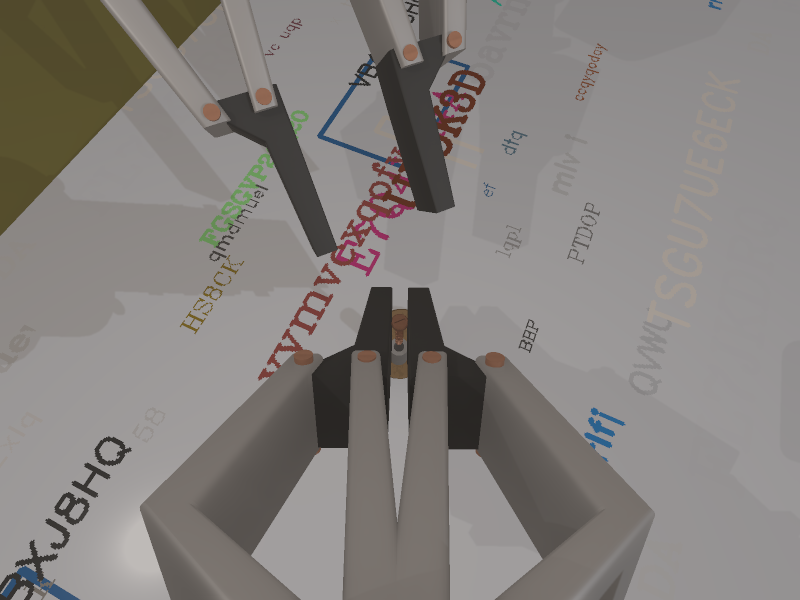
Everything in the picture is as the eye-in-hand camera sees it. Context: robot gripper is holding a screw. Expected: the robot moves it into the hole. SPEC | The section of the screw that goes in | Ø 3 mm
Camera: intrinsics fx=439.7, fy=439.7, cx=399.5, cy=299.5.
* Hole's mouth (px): (398, 346)
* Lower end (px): (399, 341)
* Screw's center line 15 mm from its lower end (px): (399, 327)
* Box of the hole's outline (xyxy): [393, 341, 404, 351]
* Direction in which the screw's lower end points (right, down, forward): [-0.01, 0.39, 0.92]
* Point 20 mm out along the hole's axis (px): (399, 329)
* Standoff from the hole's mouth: 8 mm
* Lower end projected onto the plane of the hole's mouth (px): (398, 347)
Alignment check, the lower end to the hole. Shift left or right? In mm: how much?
0 mm
